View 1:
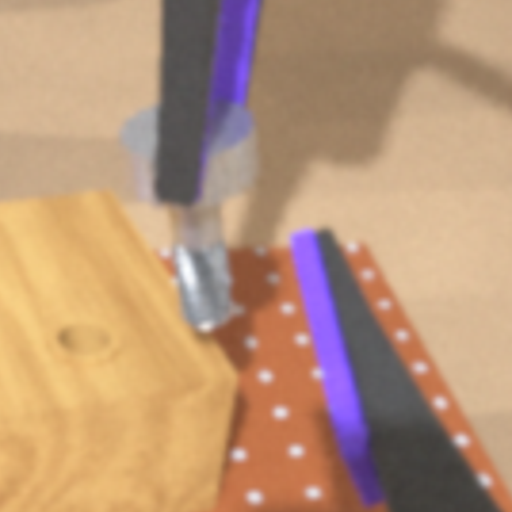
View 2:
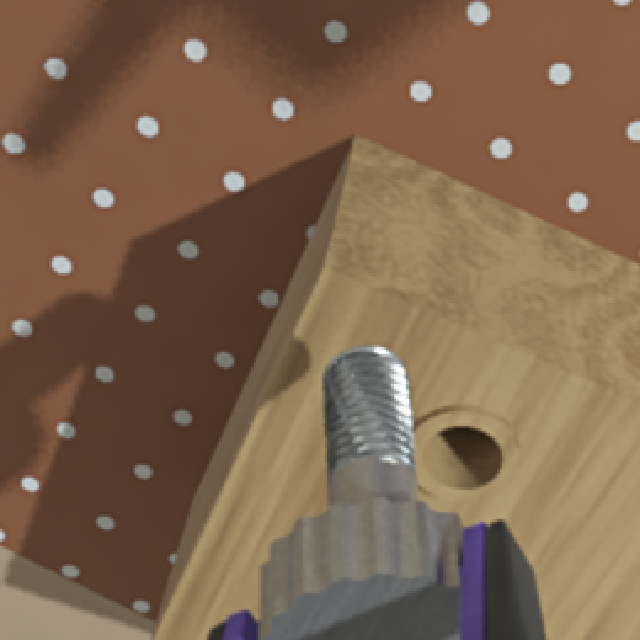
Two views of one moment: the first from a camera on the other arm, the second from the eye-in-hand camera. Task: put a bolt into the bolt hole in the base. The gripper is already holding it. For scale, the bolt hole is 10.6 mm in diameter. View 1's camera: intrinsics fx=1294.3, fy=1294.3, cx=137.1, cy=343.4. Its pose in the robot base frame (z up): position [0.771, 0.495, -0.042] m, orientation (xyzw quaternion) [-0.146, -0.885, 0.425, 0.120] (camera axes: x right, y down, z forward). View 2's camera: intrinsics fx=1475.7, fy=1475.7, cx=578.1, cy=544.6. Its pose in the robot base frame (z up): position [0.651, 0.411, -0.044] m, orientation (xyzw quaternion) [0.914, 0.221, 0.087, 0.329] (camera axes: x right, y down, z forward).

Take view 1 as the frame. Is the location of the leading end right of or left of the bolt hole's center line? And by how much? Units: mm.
right, 23 mm
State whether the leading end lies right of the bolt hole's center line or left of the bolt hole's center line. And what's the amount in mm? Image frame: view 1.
right, 23 mm
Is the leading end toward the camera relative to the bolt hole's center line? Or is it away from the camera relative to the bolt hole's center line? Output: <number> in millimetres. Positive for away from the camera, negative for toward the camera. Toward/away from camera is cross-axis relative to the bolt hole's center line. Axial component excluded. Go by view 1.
-6
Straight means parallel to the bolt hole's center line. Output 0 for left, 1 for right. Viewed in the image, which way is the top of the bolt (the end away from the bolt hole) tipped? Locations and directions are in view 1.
0
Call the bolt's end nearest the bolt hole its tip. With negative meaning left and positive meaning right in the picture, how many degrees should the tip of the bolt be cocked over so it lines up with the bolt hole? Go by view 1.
-12°
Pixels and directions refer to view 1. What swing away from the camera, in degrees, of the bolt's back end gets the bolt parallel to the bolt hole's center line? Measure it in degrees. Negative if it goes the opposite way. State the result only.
0
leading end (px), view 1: (206, 313)
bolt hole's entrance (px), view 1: (84, 338)
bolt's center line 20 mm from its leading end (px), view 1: (196, 225)
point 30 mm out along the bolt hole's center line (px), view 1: (94, 213)
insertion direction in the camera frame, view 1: [-0.09, 0.79, 0.61]
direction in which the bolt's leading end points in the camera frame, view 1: [0.12, 0.80, 0.59]
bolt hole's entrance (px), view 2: (463, 458)
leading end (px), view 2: (365, 375)
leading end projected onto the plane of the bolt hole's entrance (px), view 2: (376, 314)
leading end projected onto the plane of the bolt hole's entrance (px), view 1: (197, 369)
